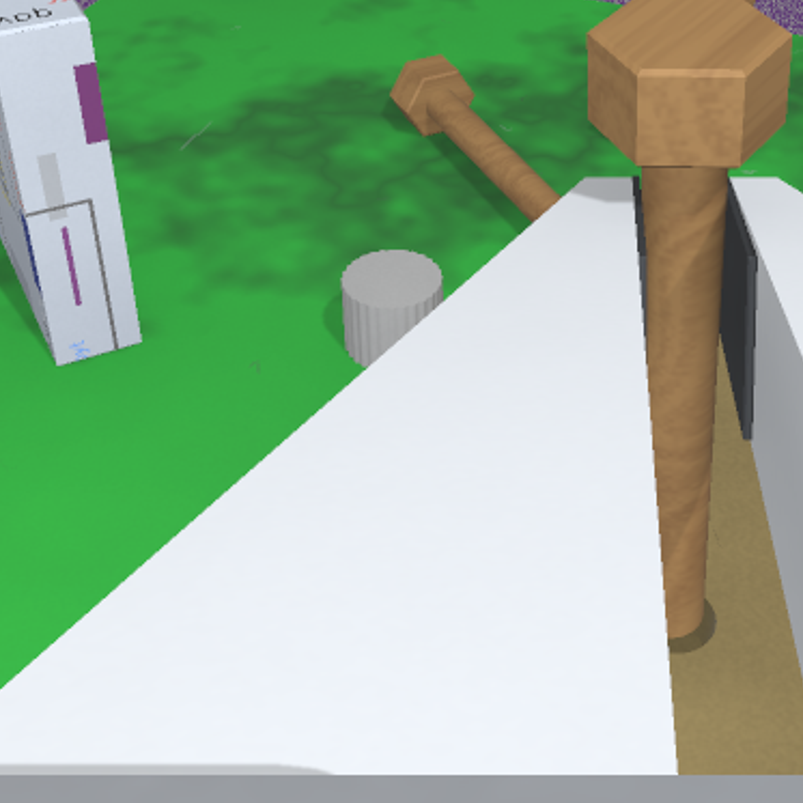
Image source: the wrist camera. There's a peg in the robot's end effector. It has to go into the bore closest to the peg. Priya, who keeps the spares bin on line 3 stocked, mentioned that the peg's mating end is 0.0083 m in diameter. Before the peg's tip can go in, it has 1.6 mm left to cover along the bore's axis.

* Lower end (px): (669, 610)
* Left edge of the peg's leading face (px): (635, 607)
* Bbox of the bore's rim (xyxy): [629, 584, 716, 653]
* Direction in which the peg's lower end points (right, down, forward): [0.00, 0.82, 0.58]
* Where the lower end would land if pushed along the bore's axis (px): (668, 619)
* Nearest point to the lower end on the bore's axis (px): (673, 609)
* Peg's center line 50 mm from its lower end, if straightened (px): (708, 275)
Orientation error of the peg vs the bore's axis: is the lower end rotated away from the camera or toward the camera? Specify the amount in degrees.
Away, 1°
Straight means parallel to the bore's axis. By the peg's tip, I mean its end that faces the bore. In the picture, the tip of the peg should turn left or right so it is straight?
left
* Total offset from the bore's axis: 0.6 mm
